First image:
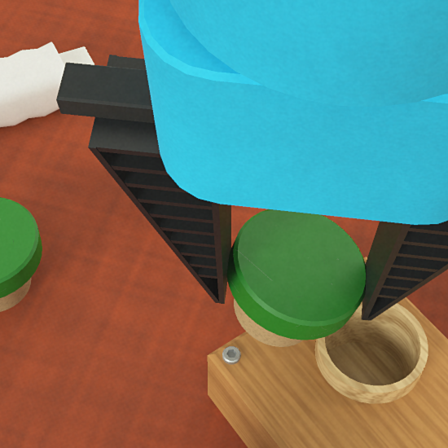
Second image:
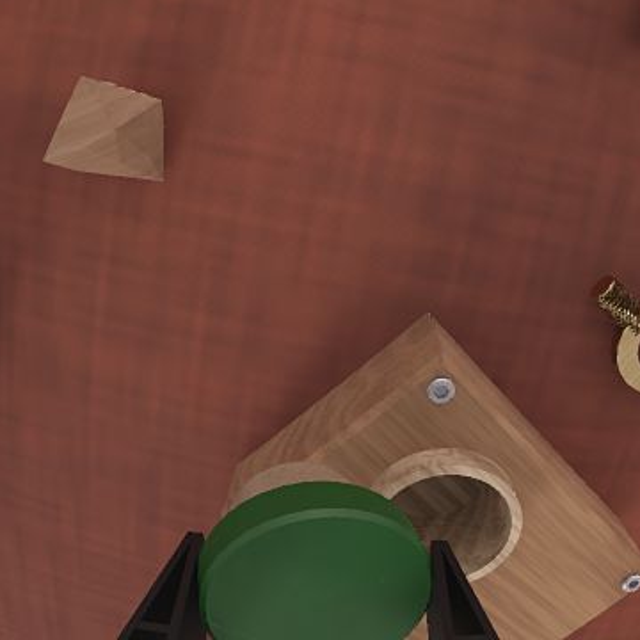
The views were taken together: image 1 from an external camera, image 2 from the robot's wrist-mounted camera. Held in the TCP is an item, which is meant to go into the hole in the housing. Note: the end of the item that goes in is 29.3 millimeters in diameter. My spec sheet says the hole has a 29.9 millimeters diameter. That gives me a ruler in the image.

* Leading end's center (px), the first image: (275, 308)
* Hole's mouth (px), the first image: (372, 342)
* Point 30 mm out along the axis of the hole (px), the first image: (388, 289)
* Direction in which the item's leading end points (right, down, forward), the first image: [-0.24, 0.58, 0.78]
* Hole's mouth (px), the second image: (444, 531)
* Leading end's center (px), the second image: (295, 517)
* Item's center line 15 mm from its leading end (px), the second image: (308, 561)
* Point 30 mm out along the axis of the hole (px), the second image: (465, 626)
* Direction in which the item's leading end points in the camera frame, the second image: [-0.29, -0.14, 0.95]
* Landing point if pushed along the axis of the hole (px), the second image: (297, 507)
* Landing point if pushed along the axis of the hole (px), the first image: (274, 314)
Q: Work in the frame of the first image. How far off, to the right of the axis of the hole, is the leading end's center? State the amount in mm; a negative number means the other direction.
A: -31.9
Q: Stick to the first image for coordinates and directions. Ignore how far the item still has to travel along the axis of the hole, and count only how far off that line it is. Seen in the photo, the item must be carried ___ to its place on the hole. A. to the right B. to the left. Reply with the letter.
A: A
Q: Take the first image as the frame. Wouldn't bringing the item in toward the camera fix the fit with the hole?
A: Yes
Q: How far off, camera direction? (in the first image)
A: 2.2 mm too far from the camera.
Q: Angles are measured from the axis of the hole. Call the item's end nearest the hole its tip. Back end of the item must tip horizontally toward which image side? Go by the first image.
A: Left
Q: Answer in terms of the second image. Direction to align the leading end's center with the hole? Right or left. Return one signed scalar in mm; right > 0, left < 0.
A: 31.0
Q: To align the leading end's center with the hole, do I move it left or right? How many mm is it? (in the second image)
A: Right, 31.0 mm
